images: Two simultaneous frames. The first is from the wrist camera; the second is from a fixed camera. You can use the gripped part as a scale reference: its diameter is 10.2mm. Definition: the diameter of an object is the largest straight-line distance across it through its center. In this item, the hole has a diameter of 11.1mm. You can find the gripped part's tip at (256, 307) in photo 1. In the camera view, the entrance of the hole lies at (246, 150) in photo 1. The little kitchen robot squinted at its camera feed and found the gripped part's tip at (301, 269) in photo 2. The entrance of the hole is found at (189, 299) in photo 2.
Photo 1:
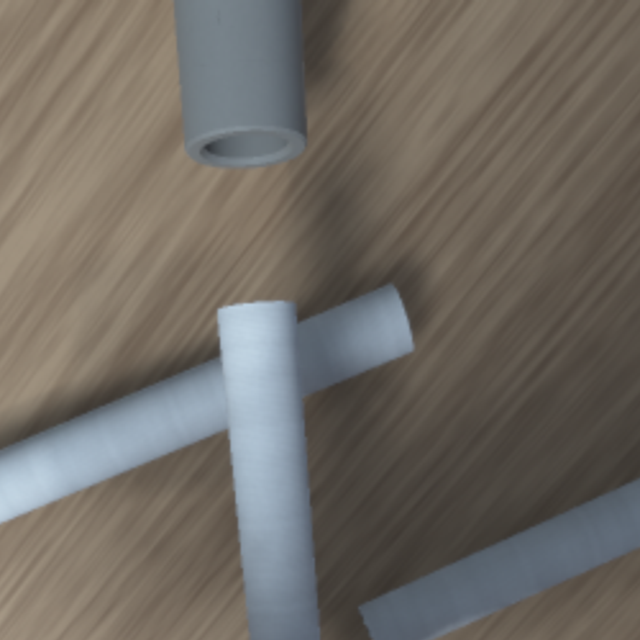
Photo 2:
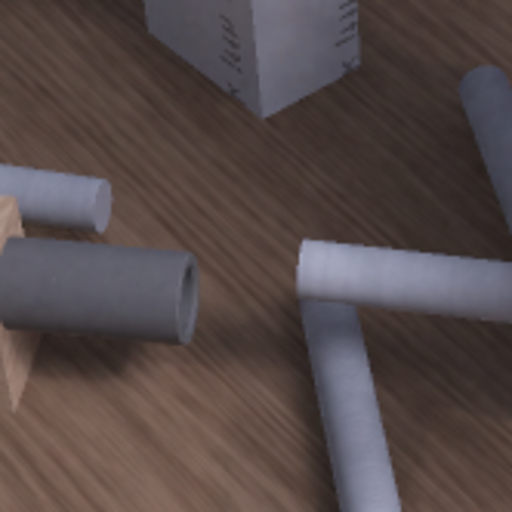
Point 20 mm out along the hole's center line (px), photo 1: (256, 315)
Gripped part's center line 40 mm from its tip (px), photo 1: (282, 614)
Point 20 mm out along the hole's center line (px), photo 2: (302, 310)
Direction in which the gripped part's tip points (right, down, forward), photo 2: [-0.99, -0.11, 0.00]
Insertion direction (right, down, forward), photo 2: [-0.99, -0.10, 0.06]
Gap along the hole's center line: 20.3 mm
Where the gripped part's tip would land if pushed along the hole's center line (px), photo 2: (184, 258)
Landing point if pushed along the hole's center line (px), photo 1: (244, 126)
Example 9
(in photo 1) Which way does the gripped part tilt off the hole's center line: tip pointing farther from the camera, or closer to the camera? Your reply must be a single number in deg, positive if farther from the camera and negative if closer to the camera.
-3
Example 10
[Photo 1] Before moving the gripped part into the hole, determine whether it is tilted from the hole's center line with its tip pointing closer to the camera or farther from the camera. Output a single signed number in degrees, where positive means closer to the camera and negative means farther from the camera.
3
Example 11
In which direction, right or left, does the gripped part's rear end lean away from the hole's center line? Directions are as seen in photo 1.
Right
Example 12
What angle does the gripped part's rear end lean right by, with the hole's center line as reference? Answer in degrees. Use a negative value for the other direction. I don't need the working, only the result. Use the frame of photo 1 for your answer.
2
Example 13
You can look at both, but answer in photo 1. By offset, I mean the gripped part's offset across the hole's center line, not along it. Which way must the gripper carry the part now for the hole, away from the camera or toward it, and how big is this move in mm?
Away from the camera, 9.3 mm.
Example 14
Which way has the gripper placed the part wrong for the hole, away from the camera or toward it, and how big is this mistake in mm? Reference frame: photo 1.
Toward the camera, 9.3 mm.
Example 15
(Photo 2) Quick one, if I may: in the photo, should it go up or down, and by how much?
Down, 6.9 mm
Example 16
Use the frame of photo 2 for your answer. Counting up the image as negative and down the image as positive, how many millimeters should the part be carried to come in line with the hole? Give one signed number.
+6.9 mm
